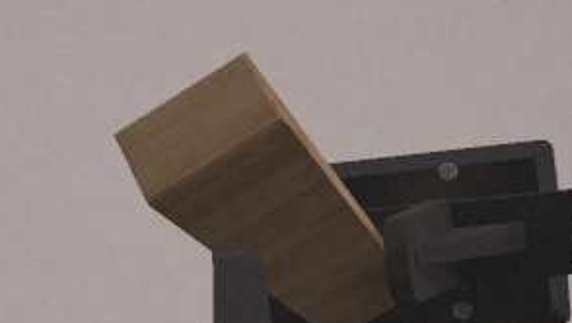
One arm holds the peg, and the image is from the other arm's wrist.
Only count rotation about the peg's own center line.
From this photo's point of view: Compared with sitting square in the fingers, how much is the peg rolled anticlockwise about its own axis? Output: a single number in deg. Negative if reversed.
26
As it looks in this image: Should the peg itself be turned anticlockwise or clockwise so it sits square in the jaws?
Clockwise
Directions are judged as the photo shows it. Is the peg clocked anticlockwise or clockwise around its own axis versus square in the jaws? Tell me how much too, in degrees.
26° anticlockwise
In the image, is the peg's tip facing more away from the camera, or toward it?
Toward
